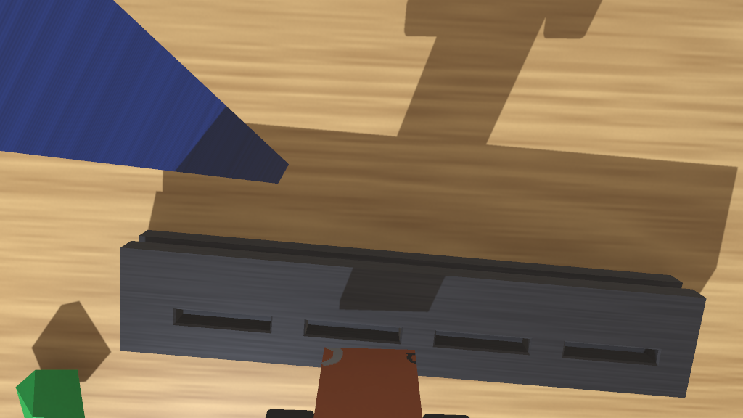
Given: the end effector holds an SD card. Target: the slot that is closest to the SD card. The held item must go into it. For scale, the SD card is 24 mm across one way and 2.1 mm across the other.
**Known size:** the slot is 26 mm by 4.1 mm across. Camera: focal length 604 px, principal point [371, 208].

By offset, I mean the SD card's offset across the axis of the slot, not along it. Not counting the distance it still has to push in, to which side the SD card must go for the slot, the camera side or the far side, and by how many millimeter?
To the camera side, 3 mm.
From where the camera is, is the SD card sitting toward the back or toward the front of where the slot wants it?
back
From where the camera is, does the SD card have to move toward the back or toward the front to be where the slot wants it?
front
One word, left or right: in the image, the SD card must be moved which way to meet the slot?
left
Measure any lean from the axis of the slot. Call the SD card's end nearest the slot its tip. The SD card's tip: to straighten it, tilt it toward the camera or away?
Away, by 7°.
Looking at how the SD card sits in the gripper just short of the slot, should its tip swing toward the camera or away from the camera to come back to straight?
Its tip should swing 7° away from the camera.
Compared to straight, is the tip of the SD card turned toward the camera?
Yes
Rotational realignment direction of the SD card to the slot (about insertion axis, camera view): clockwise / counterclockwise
clockwise
